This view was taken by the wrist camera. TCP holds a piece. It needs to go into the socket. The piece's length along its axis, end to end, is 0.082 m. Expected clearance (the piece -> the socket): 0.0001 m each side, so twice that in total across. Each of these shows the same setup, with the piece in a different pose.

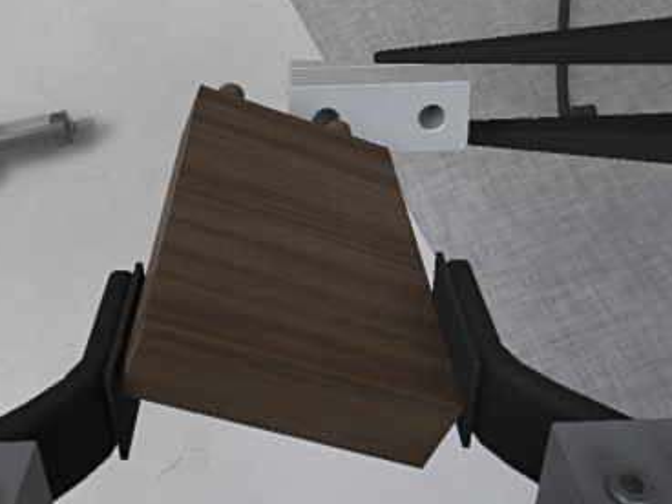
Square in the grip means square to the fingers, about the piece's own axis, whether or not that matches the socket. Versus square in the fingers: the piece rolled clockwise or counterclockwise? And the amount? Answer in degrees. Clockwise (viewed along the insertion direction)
23° clockwise
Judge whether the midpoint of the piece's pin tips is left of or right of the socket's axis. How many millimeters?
22.0 mm left
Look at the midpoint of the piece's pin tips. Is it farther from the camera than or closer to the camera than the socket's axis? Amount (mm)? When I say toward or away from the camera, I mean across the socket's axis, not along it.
11.4 mm closer
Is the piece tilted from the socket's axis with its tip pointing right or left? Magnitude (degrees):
1° right
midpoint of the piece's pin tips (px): (285, 113)
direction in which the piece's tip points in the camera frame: [-0.02, -0.44, 0.90]

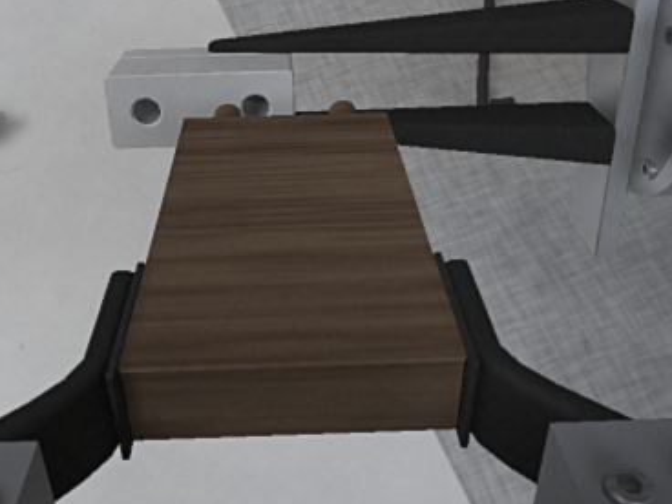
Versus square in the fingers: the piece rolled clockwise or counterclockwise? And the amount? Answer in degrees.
0°
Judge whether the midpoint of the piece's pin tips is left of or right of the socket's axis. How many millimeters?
19.9 mm right
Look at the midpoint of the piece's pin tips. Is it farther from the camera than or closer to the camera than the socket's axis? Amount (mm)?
4.4 mm closer
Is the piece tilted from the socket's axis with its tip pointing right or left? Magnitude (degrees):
0°
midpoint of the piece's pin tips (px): (285, 113)
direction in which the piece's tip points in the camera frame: [-0.02, -0.44, 0.90]

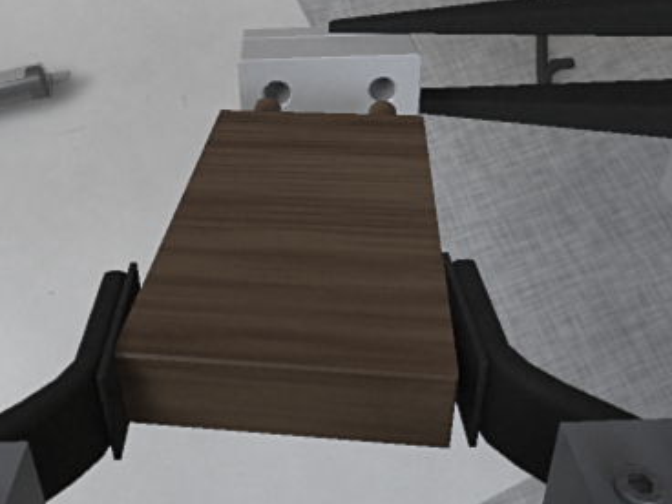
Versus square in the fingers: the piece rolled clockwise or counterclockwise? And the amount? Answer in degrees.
0°
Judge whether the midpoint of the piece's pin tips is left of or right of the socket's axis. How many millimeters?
1.9 mm left
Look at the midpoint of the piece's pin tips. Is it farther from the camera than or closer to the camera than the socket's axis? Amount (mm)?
2.0 mm closer
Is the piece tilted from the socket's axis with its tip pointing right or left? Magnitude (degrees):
8° right
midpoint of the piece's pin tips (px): (324, 110)
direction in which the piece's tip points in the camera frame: [0.11, -0.45, 0.88]
